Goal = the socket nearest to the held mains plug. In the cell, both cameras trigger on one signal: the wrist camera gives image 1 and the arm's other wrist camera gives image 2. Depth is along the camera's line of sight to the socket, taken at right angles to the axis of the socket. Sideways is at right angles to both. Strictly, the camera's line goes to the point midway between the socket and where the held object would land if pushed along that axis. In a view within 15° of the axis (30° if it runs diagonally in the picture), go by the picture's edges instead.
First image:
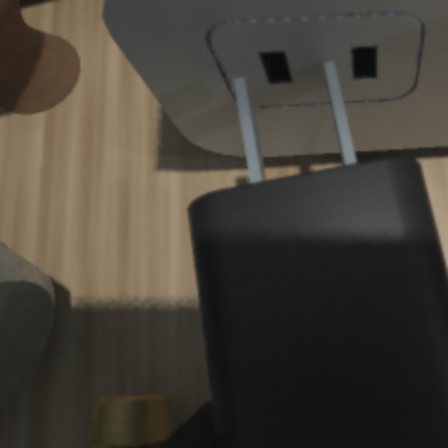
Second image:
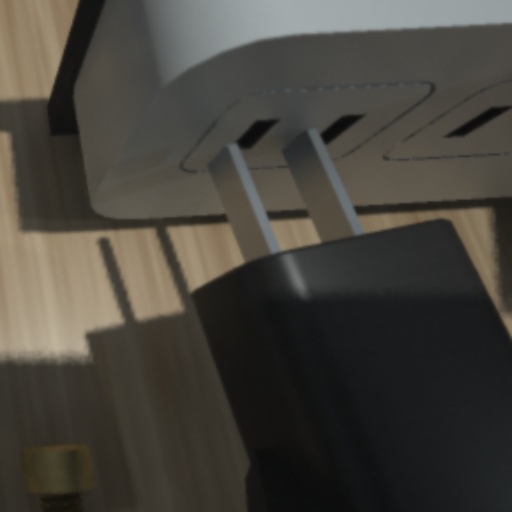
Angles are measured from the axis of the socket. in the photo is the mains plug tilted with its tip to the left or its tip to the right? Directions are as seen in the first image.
left
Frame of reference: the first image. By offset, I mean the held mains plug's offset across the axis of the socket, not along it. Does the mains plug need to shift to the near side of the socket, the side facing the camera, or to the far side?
near
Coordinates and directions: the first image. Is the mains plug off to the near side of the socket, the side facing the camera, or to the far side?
far
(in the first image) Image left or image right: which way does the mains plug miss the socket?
Image left
